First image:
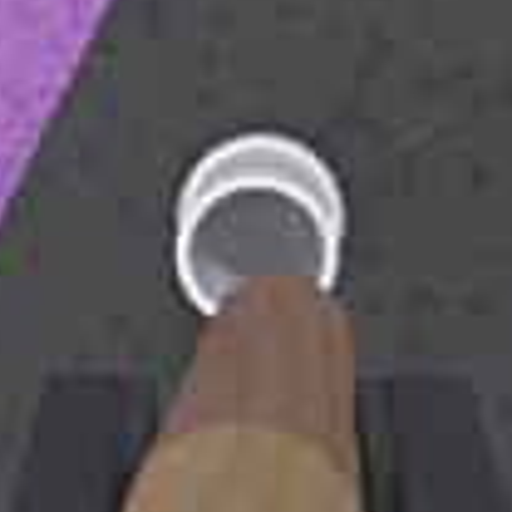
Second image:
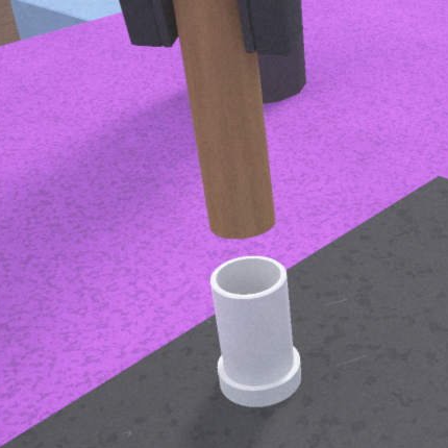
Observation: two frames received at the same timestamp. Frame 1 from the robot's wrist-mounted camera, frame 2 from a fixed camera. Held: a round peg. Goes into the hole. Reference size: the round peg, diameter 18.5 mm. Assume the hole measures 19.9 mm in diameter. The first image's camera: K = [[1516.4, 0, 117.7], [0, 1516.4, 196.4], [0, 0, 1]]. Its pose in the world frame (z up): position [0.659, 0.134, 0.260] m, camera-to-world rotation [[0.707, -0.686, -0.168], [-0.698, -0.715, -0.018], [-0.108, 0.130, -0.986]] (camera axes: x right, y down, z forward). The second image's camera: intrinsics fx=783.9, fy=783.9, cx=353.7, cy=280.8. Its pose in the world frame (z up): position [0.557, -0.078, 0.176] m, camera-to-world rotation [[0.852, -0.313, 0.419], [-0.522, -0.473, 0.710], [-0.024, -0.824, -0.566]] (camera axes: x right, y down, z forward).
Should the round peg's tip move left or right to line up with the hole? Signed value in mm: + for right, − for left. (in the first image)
-3.5
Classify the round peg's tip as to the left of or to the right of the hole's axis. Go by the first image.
Right
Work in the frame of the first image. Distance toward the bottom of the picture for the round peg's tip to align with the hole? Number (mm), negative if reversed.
-7.6
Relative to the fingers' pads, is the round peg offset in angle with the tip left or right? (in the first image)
Right
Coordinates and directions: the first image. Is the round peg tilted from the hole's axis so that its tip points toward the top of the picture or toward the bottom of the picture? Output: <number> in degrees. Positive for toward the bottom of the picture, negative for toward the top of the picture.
2
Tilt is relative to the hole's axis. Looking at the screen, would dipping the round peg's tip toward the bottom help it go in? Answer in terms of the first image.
No
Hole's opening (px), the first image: (256, 254)
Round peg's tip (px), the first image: (279, 341)
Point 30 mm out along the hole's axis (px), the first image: (252, 294)
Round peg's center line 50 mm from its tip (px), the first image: (261, 435)
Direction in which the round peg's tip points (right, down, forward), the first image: [0.14, -0.09, 0.99]
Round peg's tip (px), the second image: (242, 223)
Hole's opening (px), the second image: (248, 275)
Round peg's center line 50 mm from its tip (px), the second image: (218, 43)
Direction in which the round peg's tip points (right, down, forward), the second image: [0.05, 0.85, 0.53]
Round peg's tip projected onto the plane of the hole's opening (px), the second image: (251, 291)
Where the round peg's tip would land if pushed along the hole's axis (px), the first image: (280, 305)
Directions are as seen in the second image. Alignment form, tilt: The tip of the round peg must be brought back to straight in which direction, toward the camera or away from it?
The tip must be brought back 3° away from the camera.
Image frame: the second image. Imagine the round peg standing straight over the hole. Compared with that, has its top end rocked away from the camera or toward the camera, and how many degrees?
Away from the camera, 3 degrees.
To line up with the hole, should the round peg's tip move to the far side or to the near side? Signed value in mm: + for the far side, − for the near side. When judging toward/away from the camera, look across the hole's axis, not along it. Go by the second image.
8.3
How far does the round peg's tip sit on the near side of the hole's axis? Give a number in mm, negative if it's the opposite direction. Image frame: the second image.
8.3
